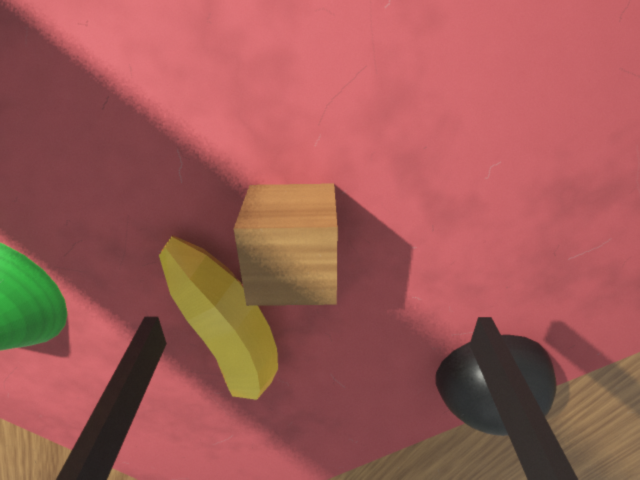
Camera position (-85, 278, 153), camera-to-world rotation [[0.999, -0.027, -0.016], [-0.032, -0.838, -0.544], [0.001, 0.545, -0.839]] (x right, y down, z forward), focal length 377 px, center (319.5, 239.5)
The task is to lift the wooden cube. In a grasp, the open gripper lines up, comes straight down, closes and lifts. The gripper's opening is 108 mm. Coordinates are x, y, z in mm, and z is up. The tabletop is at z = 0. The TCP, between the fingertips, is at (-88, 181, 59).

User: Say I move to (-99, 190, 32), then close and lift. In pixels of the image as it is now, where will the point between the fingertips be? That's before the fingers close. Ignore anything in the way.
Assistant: (289, 261)

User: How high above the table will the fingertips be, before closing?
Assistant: 32 mm

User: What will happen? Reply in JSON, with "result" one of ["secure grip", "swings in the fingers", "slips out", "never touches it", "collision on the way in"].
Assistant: {"result": "secure grip"}
